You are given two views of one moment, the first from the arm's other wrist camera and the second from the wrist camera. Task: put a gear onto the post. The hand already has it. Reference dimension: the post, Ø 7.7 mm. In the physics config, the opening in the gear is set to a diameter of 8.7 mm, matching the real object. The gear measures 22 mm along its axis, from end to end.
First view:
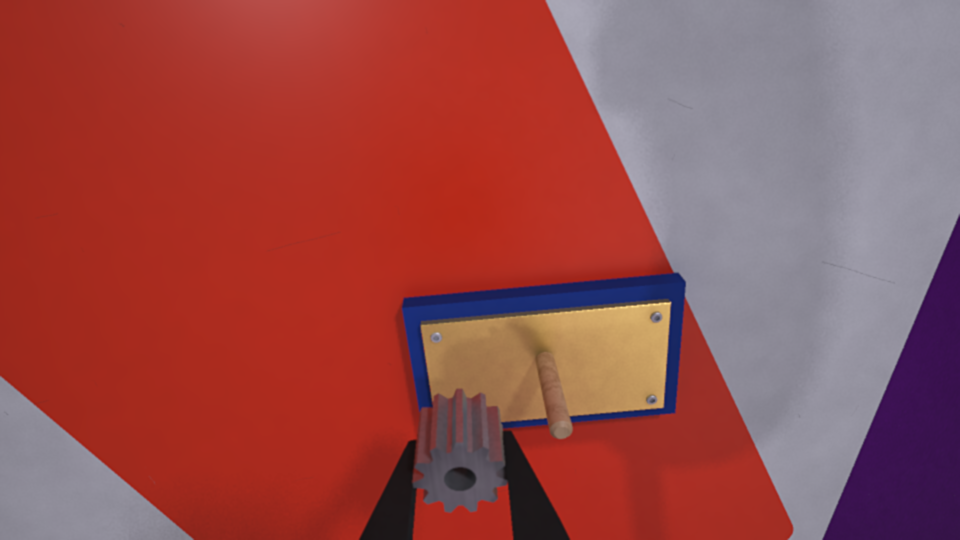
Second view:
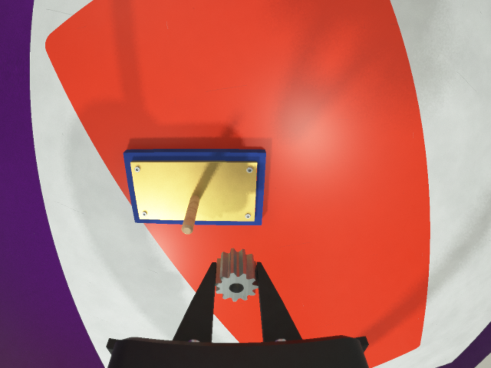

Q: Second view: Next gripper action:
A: Shift the gear 34 mm to the left and 13 mm toward the viewer. Then guide it straight on.
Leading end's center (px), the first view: (460, 422)
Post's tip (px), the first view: (561, 432)
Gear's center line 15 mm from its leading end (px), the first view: (460, 459)
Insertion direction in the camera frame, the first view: [-0.03, -0.44, 0.90]
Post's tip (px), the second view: (186, 230)
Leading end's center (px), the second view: (236, 263)
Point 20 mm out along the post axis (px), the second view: (182, 250)
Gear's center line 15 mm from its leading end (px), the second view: (236, 279)
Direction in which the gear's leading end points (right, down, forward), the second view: [-0.03, -0.44, 0.90]
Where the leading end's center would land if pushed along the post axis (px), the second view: (236, 252)
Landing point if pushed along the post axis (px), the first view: (460, 399)
